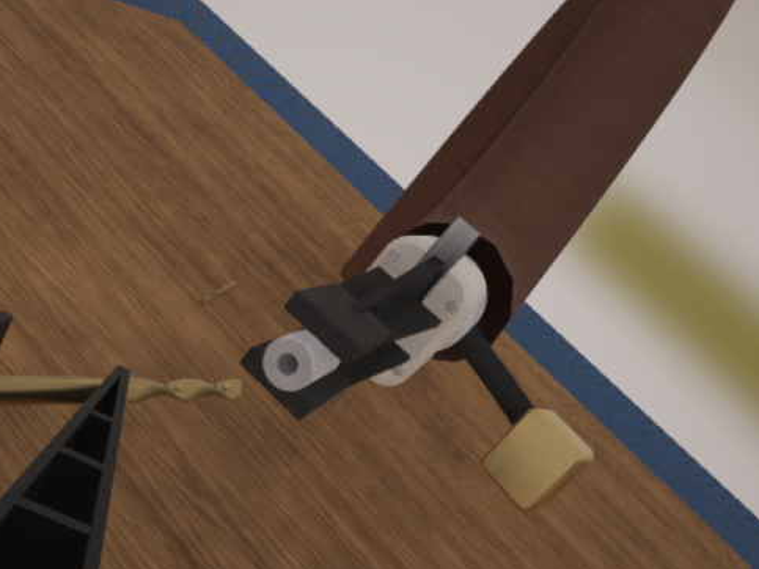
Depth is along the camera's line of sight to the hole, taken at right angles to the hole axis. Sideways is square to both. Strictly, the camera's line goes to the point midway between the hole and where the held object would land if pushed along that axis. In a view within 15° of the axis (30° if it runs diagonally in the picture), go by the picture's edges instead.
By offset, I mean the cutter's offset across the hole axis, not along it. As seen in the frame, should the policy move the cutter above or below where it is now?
Above

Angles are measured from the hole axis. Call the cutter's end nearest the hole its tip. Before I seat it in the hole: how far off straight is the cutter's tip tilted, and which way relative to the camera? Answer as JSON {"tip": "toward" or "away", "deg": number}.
{"tip": "toward", "deg": 19}

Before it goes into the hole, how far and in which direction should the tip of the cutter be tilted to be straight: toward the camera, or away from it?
19° away from the camera

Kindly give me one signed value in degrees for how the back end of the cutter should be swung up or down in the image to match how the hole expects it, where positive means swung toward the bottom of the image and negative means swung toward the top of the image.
+19°

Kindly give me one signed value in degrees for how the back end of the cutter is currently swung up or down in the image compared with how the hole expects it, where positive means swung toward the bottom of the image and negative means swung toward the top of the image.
-19°

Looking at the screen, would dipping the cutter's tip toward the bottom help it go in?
No

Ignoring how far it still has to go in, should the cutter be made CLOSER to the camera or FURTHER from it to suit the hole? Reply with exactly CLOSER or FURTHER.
CLOSER

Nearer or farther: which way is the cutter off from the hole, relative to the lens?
Farther
